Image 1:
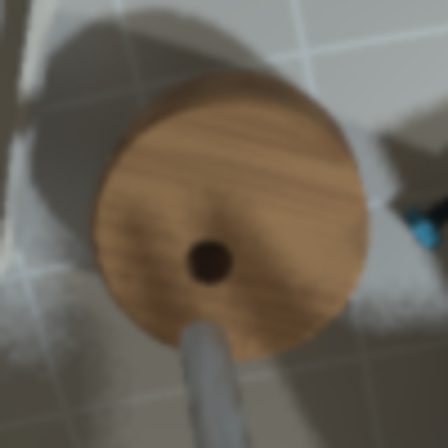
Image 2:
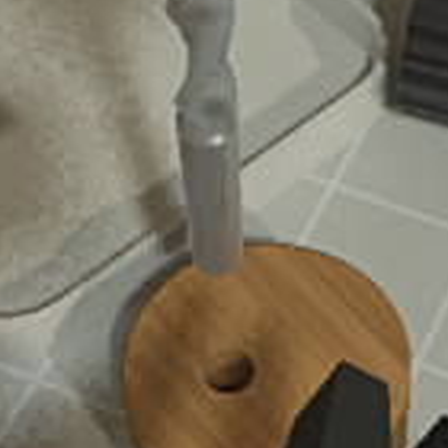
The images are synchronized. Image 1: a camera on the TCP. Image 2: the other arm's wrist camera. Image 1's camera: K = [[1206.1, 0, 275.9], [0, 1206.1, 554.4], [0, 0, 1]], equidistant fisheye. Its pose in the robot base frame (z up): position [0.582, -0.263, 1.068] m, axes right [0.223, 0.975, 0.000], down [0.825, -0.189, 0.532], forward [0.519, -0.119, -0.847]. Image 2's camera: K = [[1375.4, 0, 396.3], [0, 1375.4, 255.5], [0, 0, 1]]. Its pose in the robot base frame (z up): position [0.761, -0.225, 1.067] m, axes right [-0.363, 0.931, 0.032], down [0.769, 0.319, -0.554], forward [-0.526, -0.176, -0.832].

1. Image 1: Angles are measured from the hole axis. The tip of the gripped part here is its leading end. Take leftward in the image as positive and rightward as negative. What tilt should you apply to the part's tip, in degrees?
-9°
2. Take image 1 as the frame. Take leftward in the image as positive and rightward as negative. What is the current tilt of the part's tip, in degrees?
9°
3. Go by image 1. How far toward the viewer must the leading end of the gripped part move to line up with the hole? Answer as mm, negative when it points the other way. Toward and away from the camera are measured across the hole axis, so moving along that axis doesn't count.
0
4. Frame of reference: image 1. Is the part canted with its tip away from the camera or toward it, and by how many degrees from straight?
Tip toward the camera, 4°
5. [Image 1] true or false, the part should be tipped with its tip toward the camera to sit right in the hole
false
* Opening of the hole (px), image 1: x=208, y=262
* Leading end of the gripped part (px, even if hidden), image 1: x=203, y=340
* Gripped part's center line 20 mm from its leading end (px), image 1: x=214, y=399
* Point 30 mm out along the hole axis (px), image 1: x=200, y=315
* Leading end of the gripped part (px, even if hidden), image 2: x=216, y=254
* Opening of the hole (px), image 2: x=229, y=370
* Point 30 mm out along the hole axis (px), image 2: x=217, y=285
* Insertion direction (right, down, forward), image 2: [-0.03, 0.55, 0.83]
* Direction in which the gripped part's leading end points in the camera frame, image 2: [-0.09, 0.41, 0.91]
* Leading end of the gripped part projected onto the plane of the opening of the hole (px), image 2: x=233, y=375
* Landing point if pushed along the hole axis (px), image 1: x=215, y=263
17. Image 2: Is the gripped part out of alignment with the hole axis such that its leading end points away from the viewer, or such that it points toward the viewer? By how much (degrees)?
10 deg away
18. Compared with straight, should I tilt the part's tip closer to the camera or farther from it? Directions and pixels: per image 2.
Closer to the camera.
